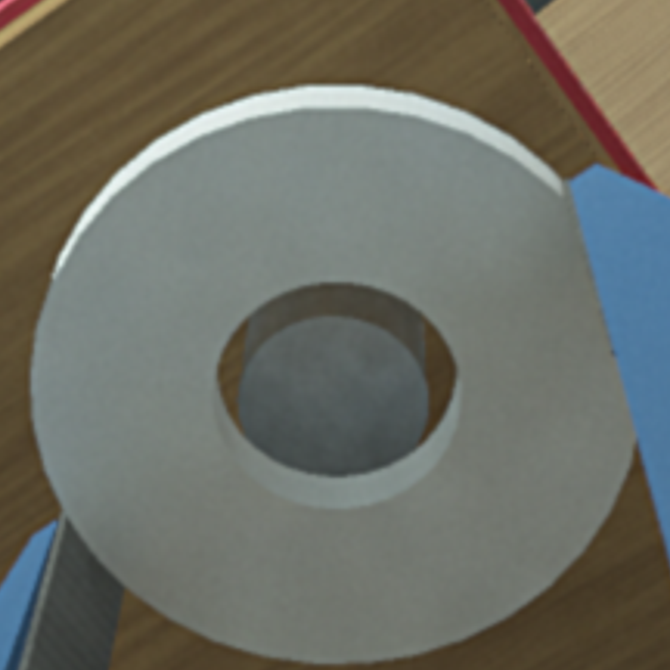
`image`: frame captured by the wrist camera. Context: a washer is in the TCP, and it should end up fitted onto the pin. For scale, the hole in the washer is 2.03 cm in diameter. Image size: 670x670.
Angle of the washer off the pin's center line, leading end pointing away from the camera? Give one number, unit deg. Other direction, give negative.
0
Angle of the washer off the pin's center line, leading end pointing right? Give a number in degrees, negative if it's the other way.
0
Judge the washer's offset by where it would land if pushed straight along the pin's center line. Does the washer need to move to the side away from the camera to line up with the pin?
Yes
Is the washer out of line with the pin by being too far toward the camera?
Yes
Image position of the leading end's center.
(337, 368)
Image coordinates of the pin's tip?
(333, 404)
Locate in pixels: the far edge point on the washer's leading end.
(329, 628)
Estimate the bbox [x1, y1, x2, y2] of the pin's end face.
[238, 316, 428, 490]
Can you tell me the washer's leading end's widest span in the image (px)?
592 px
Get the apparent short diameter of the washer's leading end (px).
538 px
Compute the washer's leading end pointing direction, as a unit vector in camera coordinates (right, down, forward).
[0.00, -0.30, 0.96]
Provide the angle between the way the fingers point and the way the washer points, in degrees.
0 deg
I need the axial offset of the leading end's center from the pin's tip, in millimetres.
7 mm
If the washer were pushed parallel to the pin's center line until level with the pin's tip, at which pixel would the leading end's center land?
(337, 332)
